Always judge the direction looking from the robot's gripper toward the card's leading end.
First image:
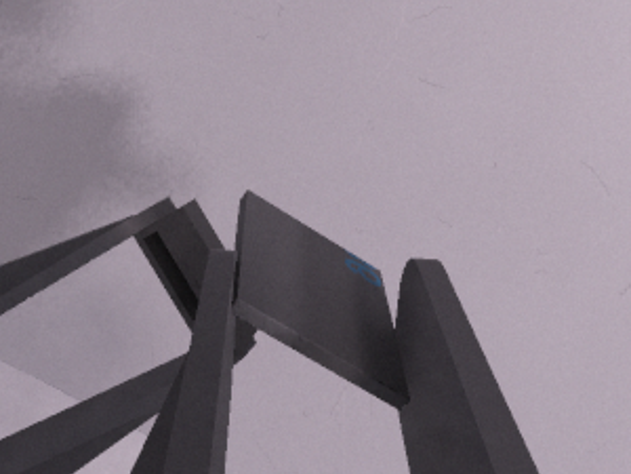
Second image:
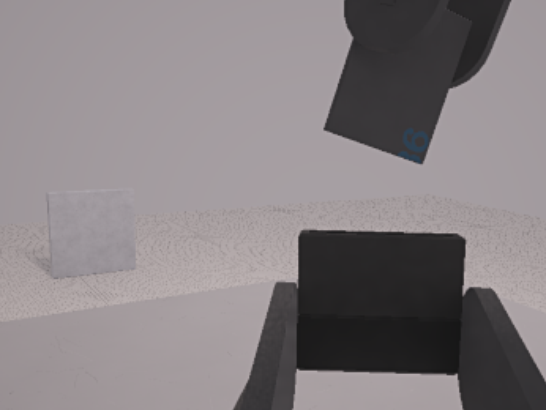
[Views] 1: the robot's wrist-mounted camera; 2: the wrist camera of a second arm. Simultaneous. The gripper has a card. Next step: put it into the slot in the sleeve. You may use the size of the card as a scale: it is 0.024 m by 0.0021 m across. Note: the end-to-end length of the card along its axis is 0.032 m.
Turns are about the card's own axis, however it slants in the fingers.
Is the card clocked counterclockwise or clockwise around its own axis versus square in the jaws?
clockwise
